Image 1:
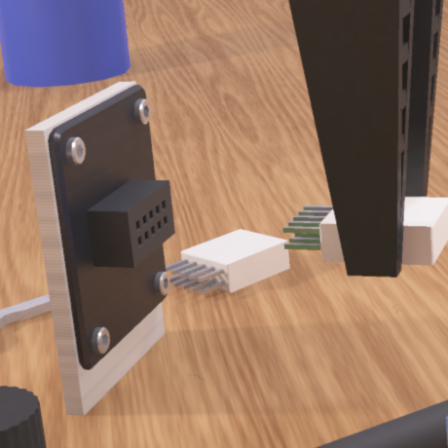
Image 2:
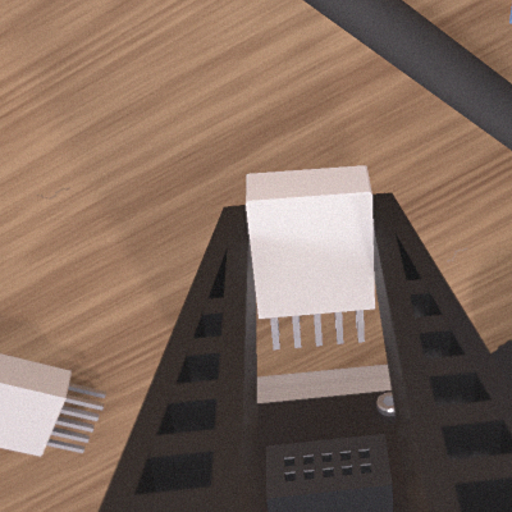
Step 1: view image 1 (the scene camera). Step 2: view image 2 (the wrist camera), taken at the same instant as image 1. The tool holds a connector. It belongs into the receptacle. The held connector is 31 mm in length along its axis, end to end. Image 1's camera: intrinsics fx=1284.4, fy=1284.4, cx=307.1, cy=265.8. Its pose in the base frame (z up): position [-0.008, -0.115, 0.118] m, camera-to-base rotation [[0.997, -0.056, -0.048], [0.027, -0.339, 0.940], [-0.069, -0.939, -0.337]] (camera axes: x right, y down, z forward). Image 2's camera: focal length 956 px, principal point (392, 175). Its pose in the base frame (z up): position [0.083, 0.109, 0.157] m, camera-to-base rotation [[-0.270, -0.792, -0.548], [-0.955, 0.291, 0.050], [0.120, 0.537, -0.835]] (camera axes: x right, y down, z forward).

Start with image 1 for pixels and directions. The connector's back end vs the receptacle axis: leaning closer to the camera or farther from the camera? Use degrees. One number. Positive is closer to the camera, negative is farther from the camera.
0

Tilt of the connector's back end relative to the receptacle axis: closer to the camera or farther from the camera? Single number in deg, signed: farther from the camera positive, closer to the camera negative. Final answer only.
0

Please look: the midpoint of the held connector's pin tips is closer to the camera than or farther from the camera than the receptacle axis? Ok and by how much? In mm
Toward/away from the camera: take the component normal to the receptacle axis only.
0.1 mm closer
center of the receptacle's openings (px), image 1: (152, 222)
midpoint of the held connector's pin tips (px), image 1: (294, 226)
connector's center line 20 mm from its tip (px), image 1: (389, 229)
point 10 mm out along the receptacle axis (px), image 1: (196, 223)
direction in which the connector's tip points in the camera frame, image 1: [-0.96, -0.04, 0.29]
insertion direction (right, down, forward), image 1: [-0.96, -0.03, 0.29]
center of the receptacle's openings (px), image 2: (327, 465)
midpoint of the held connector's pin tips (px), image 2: (318, 336)
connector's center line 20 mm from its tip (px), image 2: (312, 240)
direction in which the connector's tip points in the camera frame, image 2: [0.01, 0.84, 0.54]
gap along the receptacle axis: 31.8 mm
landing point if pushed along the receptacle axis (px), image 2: (328, 464)
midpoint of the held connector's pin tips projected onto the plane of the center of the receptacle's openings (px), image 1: (152, 223)
